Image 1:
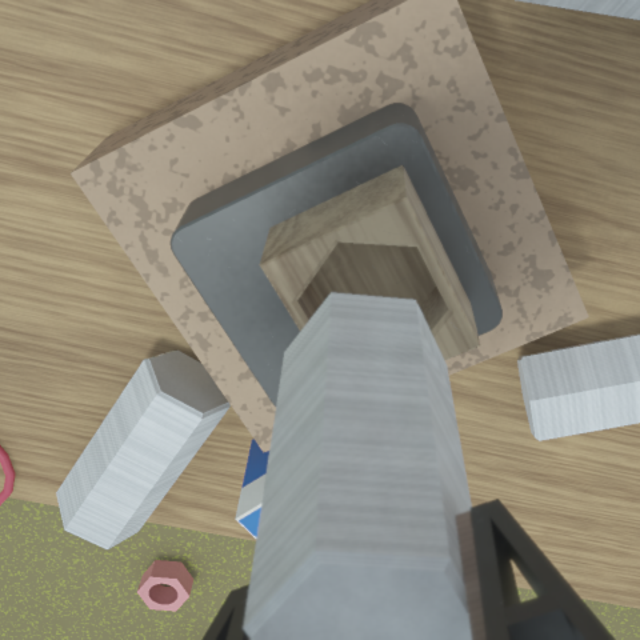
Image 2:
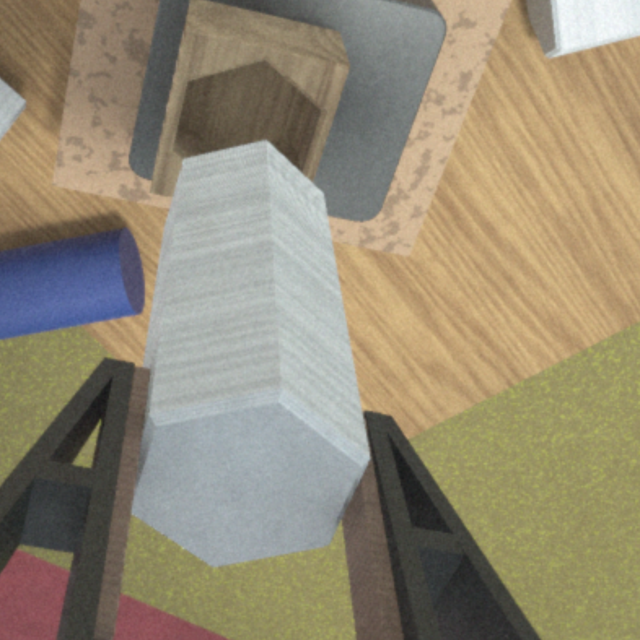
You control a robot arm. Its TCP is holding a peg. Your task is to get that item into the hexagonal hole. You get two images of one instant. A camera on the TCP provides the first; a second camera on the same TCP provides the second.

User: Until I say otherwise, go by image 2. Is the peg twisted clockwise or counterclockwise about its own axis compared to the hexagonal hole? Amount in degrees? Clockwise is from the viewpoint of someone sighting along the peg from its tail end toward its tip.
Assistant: 2° clockwise
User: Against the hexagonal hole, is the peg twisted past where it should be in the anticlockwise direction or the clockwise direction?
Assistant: clockwise
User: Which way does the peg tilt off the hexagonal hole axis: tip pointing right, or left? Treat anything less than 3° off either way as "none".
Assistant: none
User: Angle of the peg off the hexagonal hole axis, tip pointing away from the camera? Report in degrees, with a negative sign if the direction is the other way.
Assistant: 1
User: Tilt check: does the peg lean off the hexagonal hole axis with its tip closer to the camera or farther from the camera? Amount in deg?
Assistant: 1° farther
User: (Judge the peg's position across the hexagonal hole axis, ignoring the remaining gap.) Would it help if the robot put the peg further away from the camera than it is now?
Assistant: No
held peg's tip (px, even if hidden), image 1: (366, 355)
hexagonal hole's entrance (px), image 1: (373, 307)
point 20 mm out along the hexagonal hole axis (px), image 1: (373, 356)
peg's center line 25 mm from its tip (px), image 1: (367, 440)
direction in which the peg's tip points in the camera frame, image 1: [-0.04, -0.48, 0.87]
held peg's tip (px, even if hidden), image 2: (243, 208)
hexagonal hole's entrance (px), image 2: (246, 132)
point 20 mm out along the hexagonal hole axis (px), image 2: (246, 181)
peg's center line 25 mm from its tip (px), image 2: (243, 290)
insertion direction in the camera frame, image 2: [-0.02, -0.47, 0.88]
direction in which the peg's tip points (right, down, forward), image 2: [-0.03, -0.45, 0.89]
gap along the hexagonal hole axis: 24.5 mm
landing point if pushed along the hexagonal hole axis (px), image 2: (242, 145)
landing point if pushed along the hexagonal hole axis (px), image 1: (366, 295)
